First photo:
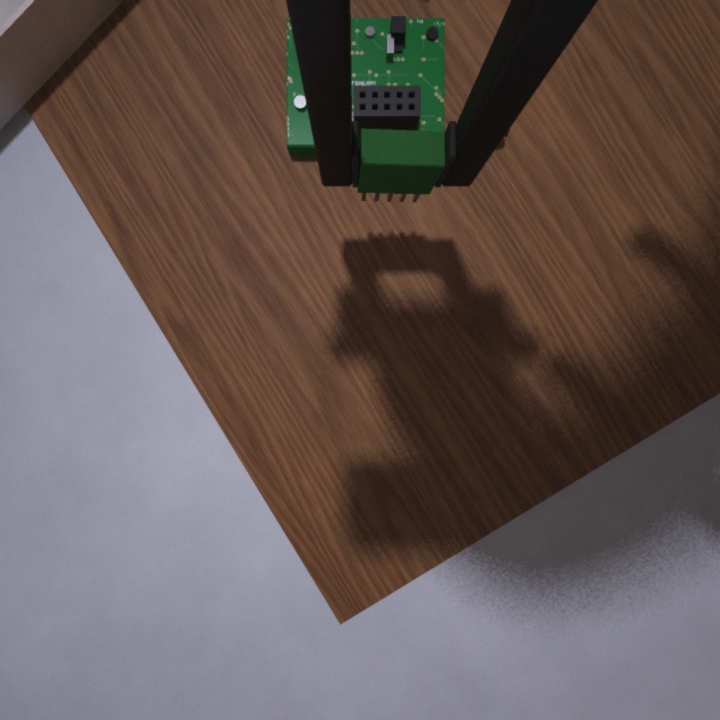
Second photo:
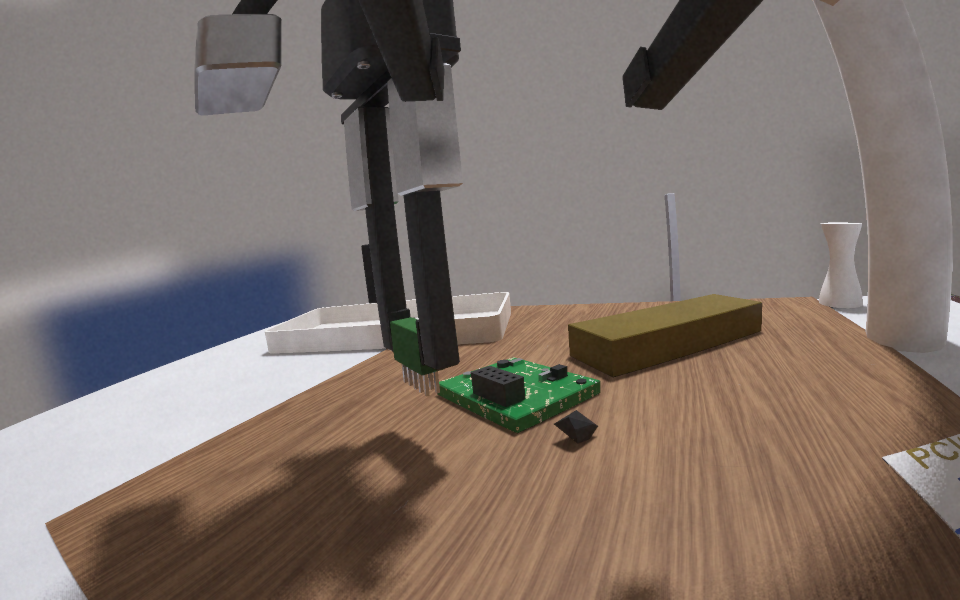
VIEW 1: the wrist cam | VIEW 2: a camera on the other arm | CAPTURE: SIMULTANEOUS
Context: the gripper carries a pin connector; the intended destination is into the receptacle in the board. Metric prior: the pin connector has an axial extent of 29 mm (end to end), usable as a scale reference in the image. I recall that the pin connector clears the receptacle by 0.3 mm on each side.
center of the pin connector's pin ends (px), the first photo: [388, 193]
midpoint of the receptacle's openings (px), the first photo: [387, 100]
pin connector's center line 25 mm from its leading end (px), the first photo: [401, 154]
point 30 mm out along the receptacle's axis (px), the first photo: [396, 30]
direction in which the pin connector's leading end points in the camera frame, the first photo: [-0.05, 0.02, 1.00]
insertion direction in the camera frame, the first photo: [0.00, 0.00, 1.00]
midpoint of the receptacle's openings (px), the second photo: [496, 374]
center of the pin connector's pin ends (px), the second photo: [421, 387]
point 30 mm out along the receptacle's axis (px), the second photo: [490, 315]
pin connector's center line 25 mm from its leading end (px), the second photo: [415, 332]
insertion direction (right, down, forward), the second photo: [0.10, 0.98, 0.17]
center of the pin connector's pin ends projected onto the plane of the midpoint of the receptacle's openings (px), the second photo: [423, 399]
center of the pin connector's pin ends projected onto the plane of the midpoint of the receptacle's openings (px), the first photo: [387, 200]
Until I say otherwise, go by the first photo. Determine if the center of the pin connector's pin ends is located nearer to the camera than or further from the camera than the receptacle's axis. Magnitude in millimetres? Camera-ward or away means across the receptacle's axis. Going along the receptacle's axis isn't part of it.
nearer, 40.7 mm
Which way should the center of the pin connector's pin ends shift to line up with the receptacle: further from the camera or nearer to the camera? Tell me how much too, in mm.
further, 40.7 mm
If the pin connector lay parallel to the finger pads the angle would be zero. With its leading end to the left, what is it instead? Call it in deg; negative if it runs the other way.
3
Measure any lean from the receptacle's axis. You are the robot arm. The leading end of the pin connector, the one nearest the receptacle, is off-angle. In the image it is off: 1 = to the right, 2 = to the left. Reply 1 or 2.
2
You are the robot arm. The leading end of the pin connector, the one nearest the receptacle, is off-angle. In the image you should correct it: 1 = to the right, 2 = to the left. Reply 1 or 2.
1
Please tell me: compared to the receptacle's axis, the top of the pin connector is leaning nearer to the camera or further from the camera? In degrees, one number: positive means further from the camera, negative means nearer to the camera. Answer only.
1
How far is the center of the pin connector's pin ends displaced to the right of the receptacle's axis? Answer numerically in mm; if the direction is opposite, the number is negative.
6.6
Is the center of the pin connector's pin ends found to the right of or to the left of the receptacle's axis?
right
